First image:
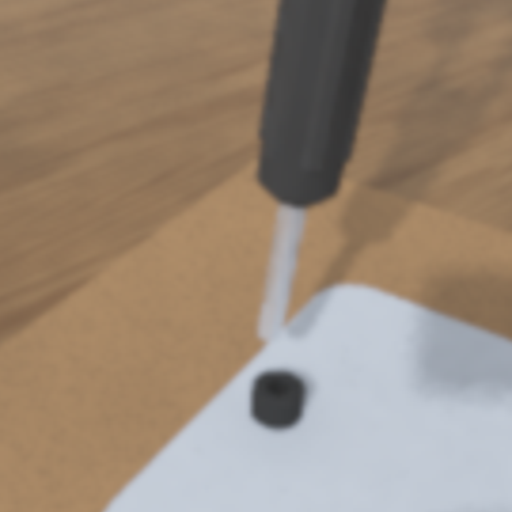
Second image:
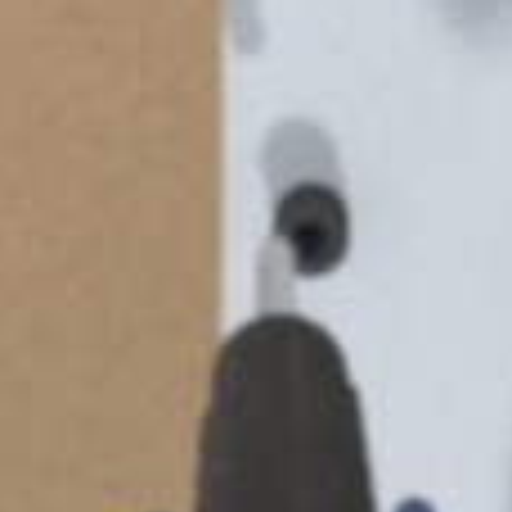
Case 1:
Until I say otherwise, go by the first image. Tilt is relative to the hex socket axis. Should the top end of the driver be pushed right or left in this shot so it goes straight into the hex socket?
Left.
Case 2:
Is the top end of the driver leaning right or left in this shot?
Right.
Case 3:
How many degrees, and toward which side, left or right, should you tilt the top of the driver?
4 degrees, left
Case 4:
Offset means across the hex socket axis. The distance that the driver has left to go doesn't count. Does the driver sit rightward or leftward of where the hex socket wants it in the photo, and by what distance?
Leftward, 3.3 mm
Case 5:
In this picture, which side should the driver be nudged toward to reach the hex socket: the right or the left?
It should be nudged toward the right.
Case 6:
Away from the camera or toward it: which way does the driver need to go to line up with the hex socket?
toward
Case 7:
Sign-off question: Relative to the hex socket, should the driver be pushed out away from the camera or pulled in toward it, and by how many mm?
In toward the camera, 3.8 mm
